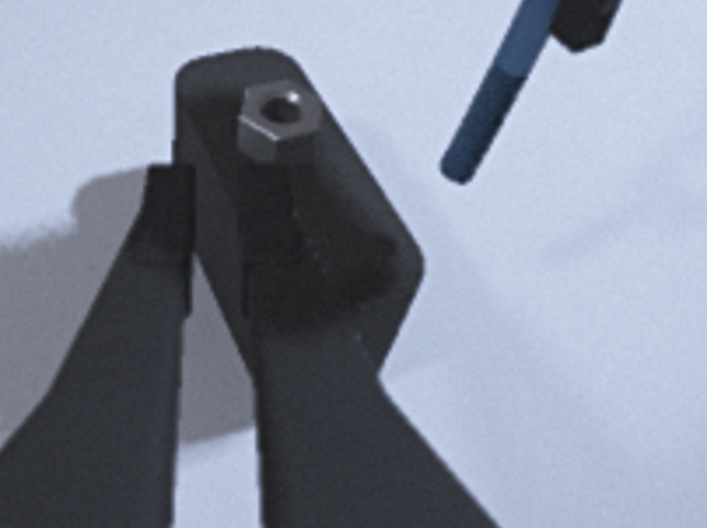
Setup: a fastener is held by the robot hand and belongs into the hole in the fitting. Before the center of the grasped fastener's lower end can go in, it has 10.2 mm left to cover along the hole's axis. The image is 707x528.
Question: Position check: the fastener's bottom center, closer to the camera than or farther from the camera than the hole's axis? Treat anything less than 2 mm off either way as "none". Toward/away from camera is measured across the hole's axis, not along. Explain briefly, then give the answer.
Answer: Bottom at x=455, y=172, hole at x=282, y=107
Gap along the axis ≈ 10.2 mm
Pushed straight in, it lands at x=442, y=203
Its miss has a component of 53.1 px closer to the camera
Scale that way ≈ 3.15 px/mm
Offset = 53.1 / 3.15 = 16.9 mm
Answer: closer
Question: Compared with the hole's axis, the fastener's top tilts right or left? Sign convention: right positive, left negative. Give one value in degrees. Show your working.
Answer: Bottom at x=455, y=172
30 mm back along its center line: x=516, y=56
If it were straight, that would be at x=496, y=61
The difference has a component of 21.3 px right
At about 5.26 px/mm, that's 21.3 / 5.26 = 4.0 mm
Its top leans asin(4.0 / 30) = 8° that way, so its bottom points left
Answer: +8
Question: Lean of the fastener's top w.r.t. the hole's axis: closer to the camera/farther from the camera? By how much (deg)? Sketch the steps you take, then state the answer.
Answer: Bottom at x=455, y=172
30 mm back along its center line: x=516, y=56
If it were straight, that would be at x=496, y=61
The difference has a component of 12.8 px farther from the camera
At about 3.23 px/mm, that's 12.8 / 3.23 = 4.0 mm
Its top leans asin(4.0 / 30) = 8° that way, so its bottom points closer to the camera
Answer: farther, 8°
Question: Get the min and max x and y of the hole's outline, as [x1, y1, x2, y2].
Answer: [263, 94, 301, 120]
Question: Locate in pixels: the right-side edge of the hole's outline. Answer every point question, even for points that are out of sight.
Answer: x=301, y=112
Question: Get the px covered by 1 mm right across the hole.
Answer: 4.2
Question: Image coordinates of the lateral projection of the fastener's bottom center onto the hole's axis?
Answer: x=287, y=74
